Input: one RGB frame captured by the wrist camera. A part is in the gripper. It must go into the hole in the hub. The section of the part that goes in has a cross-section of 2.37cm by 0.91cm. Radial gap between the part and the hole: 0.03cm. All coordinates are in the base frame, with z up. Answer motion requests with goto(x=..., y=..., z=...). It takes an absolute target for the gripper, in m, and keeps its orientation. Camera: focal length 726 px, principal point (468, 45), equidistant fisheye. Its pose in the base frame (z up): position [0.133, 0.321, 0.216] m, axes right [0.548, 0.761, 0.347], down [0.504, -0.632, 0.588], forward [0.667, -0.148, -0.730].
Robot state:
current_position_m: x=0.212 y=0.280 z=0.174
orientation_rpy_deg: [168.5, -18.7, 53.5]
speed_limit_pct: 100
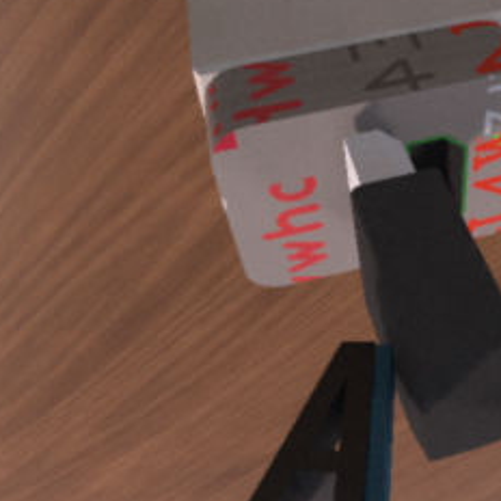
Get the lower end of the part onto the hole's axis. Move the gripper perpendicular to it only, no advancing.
goto(x=0.225, y=0.284, z=0.174)

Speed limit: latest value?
100%

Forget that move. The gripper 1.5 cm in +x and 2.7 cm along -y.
goto(x=0.227, y=0.253, z=0.174)
